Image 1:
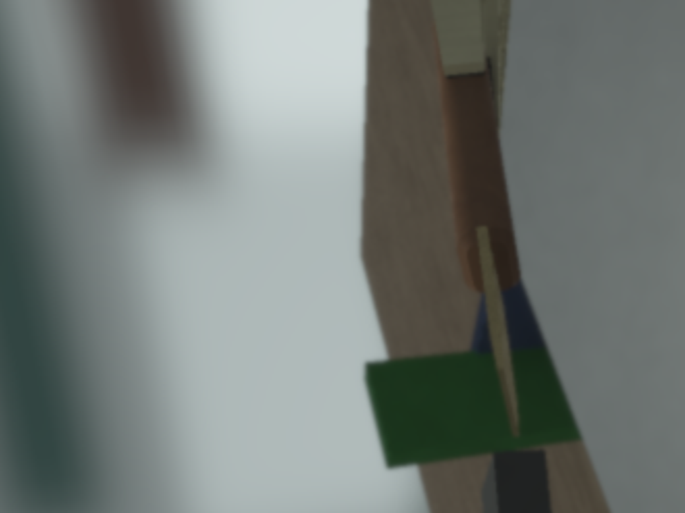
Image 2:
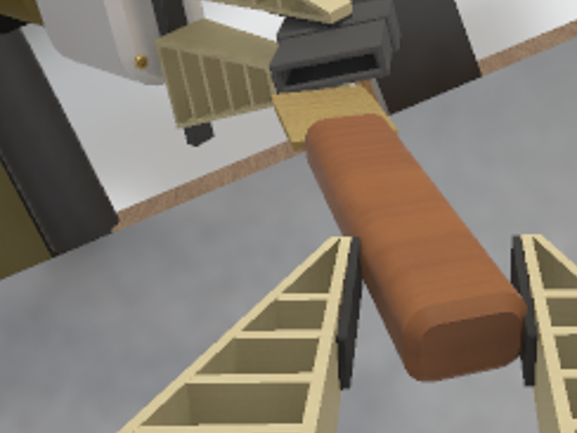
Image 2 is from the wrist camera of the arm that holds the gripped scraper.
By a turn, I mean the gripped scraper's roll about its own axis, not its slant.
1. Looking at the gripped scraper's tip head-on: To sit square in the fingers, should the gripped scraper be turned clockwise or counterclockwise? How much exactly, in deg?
0°

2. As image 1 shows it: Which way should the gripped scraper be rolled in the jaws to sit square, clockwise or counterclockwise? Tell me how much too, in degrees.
0°

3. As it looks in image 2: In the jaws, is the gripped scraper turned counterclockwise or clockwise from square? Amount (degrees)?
0°
